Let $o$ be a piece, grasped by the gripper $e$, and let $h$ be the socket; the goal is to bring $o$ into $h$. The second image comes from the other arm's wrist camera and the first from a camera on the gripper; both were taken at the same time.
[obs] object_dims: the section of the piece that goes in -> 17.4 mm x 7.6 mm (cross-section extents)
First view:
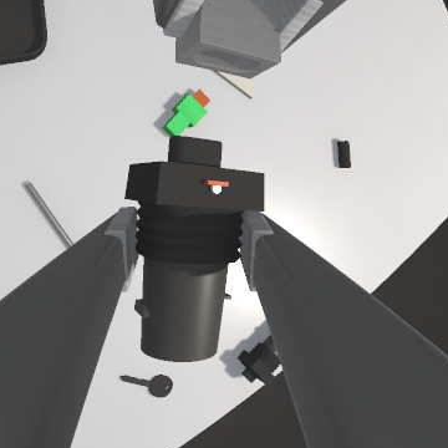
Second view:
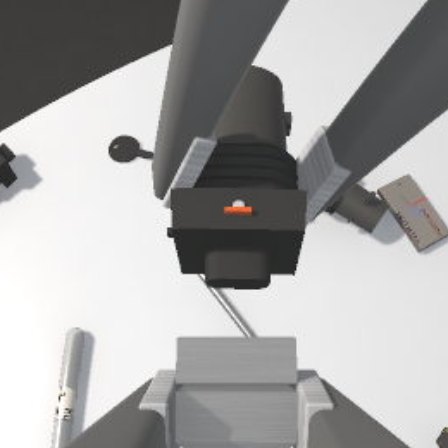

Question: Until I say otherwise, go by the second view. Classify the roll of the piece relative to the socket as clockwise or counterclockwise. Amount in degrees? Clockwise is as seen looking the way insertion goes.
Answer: 1° counterclockwise
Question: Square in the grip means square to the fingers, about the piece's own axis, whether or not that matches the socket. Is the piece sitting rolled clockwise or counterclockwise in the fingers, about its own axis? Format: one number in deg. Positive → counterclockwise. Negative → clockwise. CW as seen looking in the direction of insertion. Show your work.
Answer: Across its tip, its midline runs from [206, 283] to [268, 284]
Square in the fingers, that would run from [208, 278] to [265, 289]
So it's rolled about 25° clockwise
So: -25
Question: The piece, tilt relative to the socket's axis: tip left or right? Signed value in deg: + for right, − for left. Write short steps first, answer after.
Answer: Tip at [237, 284]
50 mm back along its center line: [240, 130]
If it were straight, that would be at [238, 118]
The difference has a component of 1.8 px right
At about 3.44 px/mm, that's 1.8 / 3.44 = 0.5 mm
Its rear end leans asin(0.5 / 50) = 1° that way, so its tip points left
So: -1
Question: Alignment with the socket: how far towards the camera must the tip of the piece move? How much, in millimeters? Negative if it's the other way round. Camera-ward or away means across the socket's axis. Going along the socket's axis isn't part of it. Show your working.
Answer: The second view: tip at [237, 284], socket at [237, 342]
The first view: tip at [196, 139], socket at [228, 62]
Let g be the gap along the axis, d the offset away from the second view's camera, and s the offset to the right in the second view
s ≈ 0.0 mm
In the second view it looks 15.3 mm out along the axis: 0.99 g - 0.15 d = 15.3
In the first view it looks -9.9 mm across the axis (right is positive): -0.5 d - 0.87 s = -9.9
Solving: g = 18.5 mm, d = 19.8 mm
So: 19.8
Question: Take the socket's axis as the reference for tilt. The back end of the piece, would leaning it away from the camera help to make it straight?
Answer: No
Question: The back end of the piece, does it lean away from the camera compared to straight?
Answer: Yes
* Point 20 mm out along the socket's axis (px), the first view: [228, 130]
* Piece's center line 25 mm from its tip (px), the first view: [190, 219]
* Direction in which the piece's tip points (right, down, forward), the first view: [0.08, -0.99, -0.12]
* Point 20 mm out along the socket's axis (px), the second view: [237, 256]
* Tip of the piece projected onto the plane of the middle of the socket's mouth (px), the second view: [237, 354]
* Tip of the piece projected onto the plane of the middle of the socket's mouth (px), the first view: [197, 83]
